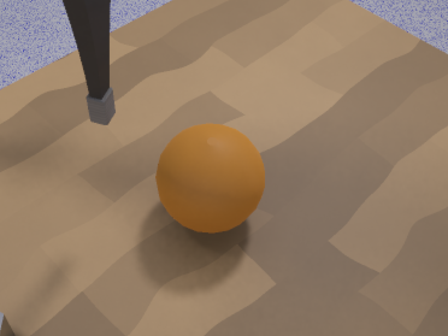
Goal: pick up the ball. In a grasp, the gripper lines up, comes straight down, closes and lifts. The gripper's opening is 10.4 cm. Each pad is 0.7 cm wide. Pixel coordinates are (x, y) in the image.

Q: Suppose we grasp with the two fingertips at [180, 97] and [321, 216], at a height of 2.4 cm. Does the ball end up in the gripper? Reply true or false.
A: false
